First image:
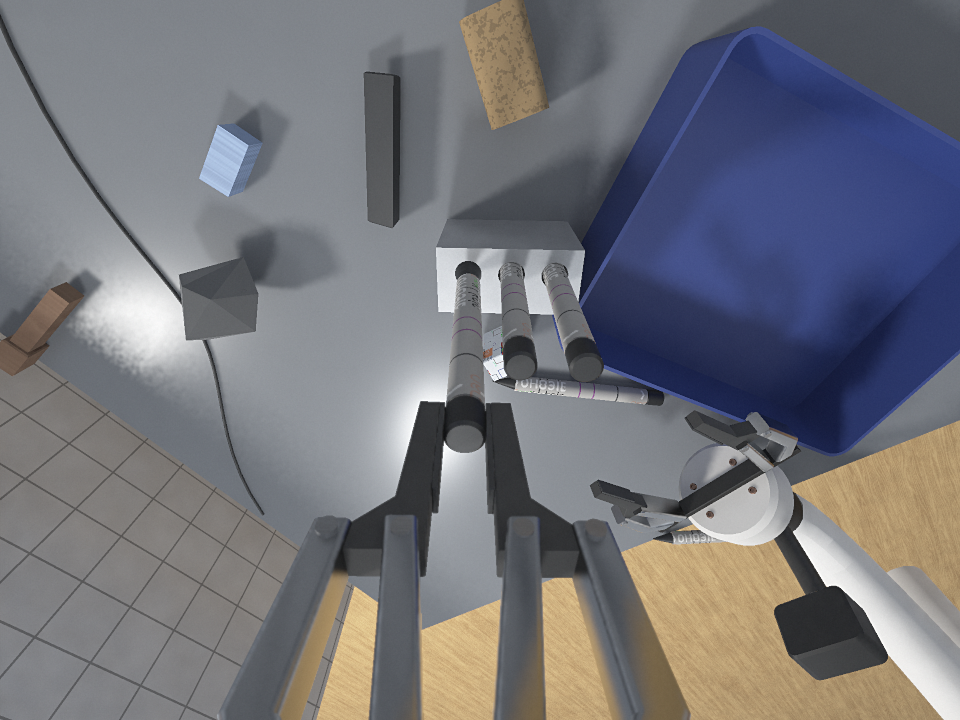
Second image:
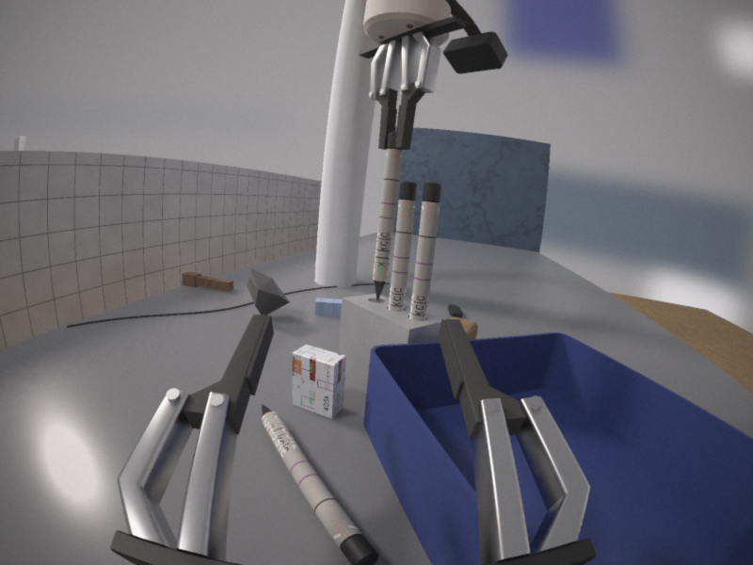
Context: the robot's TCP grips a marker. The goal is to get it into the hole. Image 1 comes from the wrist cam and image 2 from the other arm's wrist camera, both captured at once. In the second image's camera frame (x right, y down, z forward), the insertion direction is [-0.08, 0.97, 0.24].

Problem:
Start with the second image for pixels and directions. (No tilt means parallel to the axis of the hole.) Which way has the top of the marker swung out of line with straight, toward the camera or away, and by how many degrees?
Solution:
Toward the camera, 2.1°

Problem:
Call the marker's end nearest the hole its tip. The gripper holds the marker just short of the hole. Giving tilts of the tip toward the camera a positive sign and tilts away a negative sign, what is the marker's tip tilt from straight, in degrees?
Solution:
-2.1°

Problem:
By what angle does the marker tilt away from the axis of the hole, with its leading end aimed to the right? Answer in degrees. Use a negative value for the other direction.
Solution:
-1.3
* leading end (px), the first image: (468, 272)
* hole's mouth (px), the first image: (468, 273)
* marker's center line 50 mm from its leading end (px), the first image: (467, 311)
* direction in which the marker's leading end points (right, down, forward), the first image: [-0.01, -0.52, 0.86]
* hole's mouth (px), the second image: (376, 300)
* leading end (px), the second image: (377, 300)
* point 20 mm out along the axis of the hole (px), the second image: (379, 276)
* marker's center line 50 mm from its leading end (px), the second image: (384, 240)
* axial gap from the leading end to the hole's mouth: 0.02 cm
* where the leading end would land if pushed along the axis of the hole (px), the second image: (377, 300)
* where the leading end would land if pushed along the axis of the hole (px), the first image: (468, 272)
